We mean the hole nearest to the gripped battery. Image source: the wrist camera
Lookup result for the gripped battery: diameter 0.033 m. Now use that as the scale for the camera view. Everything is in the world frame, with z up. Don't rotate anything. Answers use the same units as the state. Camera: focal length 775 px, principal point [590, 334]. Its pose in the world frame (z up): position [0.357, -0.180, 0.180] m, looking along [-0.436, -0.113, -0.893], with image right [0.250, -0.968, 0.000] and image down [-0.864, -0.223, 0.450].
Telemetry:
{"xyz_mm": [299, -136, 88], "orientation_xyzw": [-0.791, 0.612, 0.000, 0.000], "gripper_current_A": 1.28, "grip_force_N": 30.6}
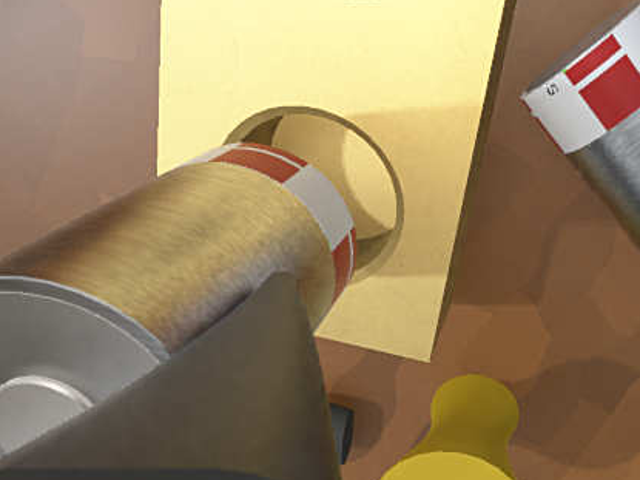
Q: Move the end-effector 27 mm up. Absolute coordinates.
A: [299, -136, 115]
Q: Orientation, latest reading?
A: [-0.791, 0.612, 0.000, 0.000]
